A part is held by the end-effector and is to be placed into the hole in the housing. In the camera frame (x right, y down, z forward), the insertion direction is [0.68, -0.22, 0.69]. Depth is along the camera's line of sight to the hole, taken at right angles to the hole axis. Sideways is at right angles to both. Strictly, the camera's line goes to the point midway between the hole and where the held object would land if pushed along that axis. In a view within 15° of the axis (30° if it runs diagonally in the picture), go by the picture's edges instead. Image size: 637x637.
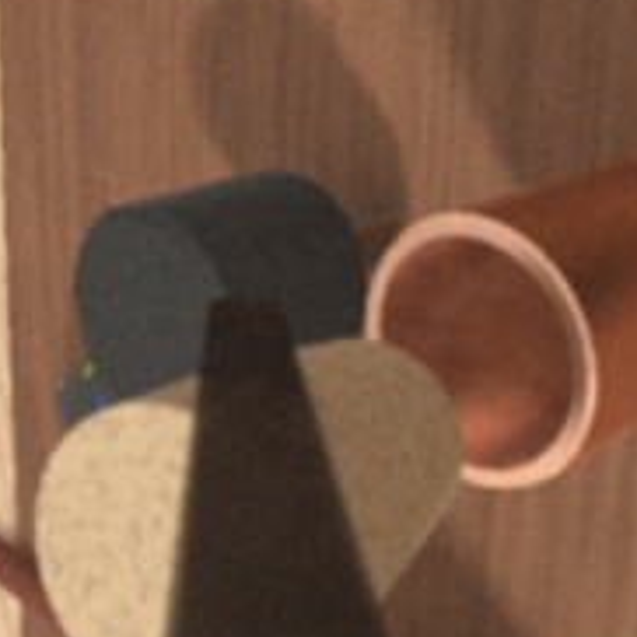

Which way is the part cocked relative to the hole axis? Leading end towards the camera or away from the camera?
away
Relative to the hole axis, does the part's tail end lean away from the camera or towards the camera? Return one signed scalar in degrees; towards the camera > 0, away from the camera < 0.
+13.7
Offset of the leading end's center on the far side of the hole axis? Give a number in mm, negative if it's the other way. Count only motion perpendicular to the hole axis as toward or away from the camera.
+2.8
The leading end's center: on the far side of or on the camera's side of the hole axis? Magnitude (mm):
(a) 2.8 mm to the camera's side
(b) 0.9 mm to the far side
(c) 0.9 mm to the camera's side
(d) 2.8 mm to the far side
d
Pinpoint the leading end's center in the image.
(369, 438)
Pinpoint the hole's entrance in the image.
(471, 354)
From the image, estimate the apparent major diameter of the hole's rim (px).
246 px
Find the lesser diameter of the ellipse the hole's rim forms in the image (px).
182 px
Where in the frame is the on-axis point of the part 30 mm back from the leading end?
(219, 535)
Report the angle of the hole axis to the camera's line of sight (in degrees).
41.9°
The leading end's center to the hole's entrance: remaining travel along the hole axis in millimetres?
17.8 mm
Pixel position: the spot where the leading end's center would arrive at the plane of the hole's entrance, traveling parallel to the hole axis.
(469, 392)
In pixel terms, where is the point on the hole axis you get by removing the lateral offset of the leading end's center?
(370, 398)
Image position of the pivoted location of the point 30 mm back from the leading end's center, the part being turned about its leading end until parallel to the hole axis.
(161, 535)
